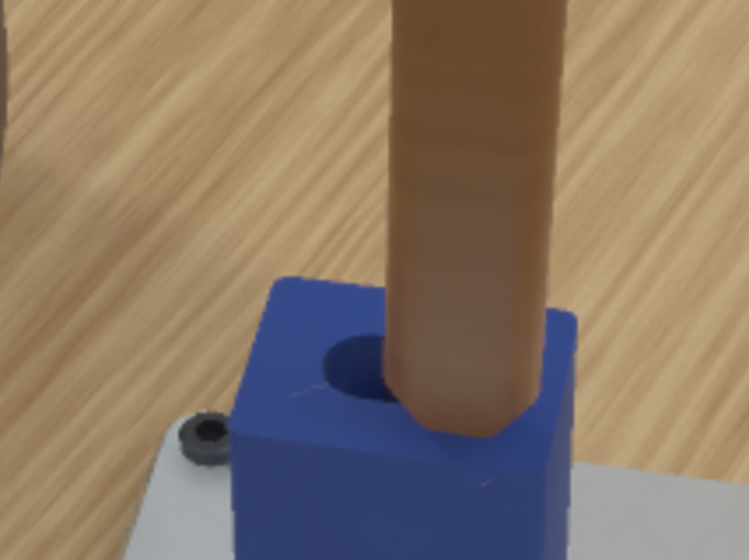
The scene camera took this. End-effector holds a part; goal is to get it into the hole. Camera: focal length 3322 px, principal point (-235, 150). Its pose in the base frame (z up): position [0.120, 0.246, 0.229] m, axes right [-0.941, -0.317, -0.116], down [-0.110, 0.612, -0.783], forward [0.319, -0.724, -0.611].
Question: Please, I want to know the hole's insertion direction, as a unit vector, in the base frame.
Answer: [0.00, 0.00, -1.00]
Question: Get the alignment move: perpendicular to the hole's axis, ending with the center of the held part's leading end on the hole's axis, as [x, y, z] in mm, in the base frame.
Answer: [4.8, -4.4, 0.0]
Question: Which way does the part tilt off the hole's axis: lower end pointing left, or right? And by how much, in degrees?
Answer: 1.1° left
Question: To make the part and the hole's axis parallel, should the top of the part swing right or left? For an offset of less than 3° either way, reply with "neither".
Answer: neither
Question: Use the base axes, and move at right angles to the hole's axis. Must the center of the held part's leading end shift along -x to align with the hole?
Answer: no
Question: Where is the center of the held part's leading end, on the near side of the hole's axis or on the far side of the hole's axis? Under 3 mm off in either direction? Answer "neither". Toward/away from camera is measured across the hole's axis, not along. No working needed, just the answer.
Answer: near side
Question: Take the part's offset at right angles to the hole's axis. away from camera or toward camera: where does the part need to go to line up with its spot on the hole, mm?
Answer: away from camera, 5 mm
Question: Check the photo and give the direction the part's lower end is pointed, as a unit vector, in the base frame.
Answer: [0.03, -0.08, -1.00]
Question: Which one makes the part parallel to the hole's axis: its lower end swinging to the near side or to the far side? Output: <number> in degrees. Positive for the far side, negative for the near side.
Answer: -5.0
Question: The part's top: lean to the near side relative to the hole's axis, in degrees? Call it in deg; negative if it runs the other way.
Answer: 5.0
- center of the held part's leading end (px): (459, 415)
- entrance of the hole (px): (404, 370)
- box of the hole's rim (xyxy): [322, 334, 487, 408]
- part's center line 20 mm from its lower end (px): (468, 221)
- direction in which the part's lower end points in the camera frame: [0.11, 0.73, 0.68]
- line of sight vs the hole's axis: 47.8°
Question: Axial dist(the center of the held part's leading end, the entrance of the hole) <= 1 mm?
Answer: yes
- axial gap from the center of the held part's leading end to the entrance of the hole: 0 mm
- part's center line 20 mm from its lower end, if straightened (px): (463, 204)
